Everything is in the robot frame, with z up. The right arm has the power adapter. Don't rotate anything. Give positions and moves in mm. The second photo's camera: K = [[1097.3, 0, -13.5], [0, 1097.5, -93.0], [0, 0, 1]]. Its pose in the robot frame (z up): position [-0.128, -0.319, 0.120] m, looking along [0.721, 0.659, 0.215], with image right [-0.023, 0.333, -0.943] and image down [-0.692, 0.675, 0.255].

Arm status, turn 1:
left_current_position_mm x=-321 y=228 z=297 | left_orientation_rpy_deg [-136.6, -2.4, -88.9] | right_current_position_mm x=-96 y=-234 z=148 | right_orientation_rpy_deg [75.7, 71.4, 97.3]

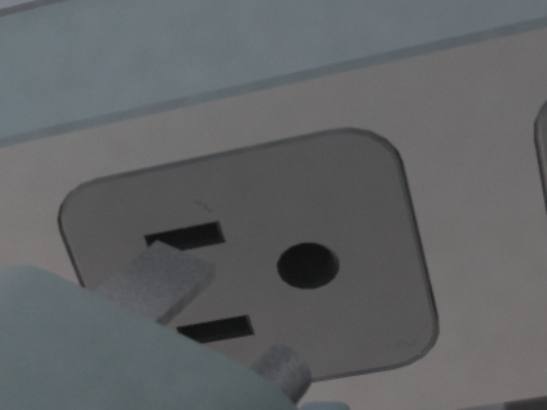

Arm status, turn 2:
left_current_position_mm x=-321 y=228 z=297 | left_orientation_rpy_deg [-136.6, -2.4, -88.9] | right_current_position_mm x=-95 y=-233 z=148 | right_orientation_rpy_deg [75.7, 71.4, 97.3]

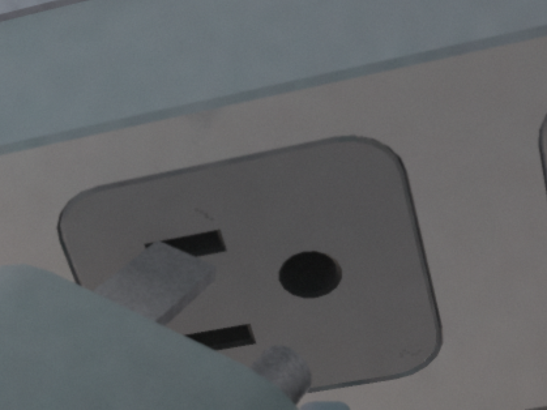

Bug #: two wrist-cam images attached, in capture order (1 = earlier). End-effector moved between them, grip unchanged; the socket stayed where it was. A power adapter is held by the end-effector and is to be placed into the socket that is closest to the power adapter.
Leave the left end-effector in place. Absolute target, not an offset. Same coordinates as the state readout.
x=-321 y=228 z=297
